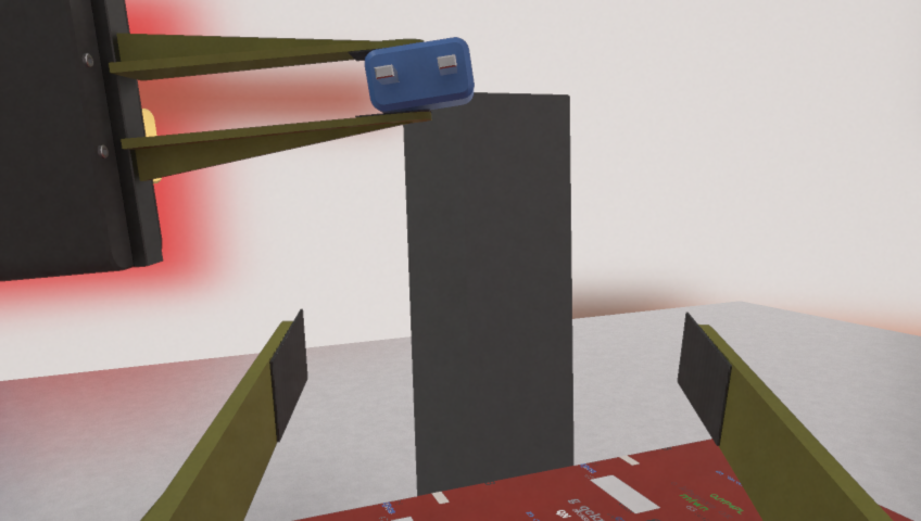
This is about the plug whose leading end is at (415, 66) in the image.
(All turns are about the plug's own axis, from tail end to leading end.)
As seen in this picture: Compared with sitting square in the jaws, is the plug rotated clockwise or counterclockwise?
Counterclockwise
